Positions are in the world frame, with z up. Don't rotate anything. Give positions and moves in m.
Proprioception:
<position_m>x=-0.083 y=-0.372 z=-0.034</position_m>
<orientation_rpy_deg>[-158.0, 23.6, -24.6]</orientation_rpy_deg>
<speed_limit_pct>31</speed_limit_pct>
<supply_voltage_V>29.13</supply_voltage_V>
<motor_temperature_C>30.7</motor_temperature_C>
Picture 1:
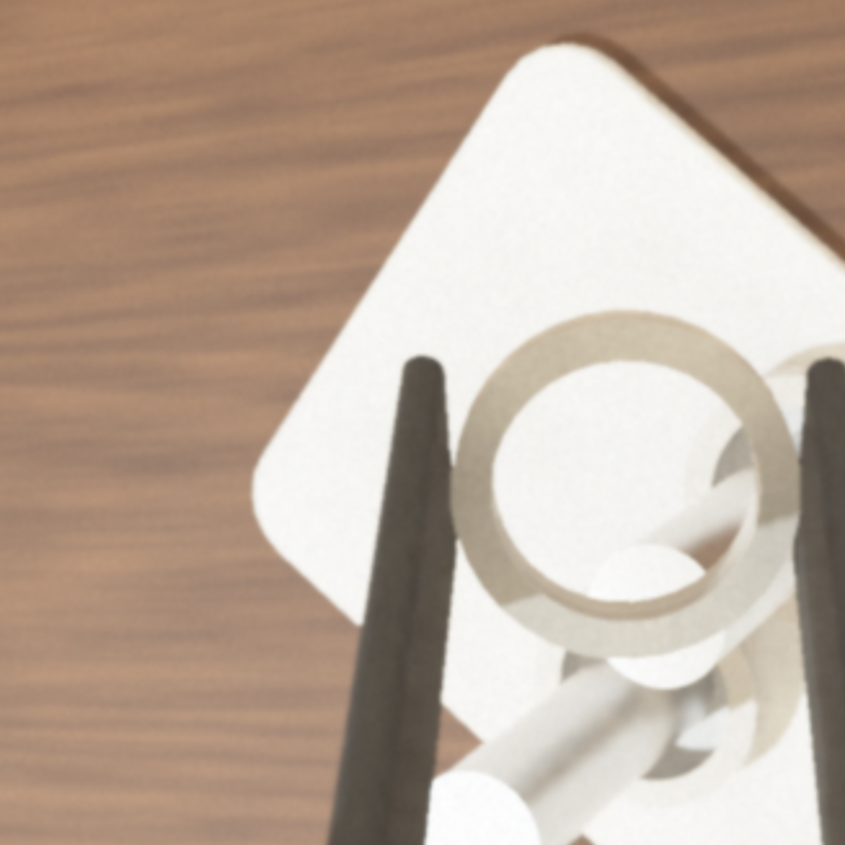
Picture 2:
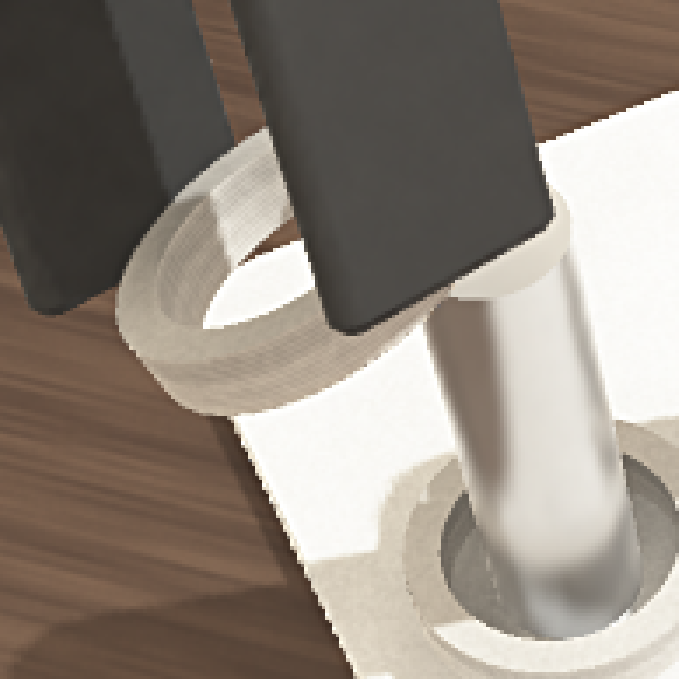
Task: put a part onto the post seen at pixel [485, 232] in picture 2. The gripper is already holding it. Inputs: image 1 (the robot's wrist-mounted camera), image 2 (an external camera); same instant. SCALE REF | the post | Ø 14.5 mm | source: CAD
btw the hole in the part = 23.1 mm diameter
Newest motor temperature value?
30.7 C
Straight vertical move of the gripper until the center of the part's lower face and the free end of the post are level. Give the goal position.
x=-0.083 y=-0.372 z=-0.046
